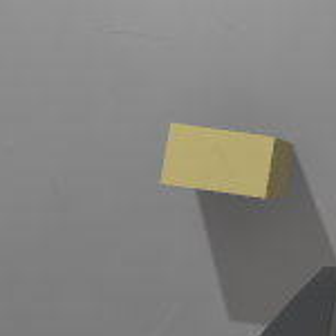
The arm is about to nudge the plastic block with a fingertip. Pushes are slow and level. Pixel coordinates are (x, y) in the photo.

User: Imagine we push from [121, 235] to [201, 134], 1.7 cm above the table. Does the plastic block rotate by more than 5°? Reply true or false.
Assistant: true
